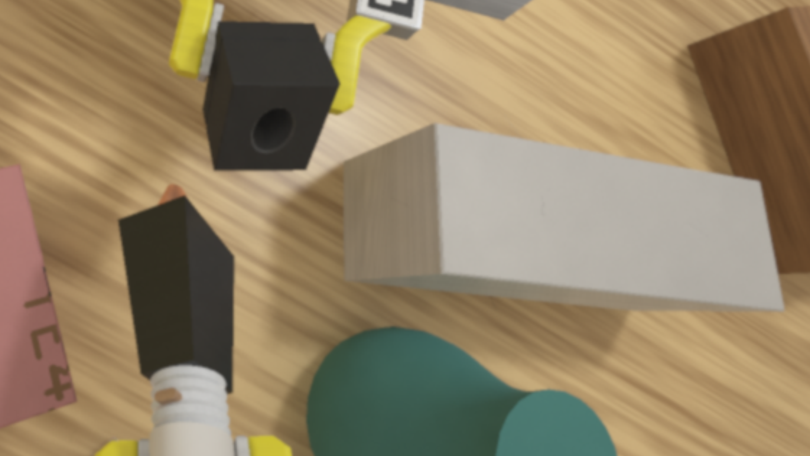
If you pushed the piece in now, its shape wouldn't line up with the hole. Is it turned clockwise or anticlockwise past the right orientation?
It's turned anticlockwise past it.
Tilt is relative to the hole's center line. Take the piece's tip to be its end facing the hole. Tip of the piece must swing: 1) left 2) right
1
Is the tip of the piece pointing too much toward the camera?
No
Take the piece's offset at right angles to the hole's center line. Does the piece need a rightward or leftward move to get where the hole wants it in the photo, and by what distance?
Rightward, 25.5 mm
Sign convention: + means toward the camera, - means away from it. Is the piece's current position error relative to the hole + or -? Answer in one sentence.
The error is -.
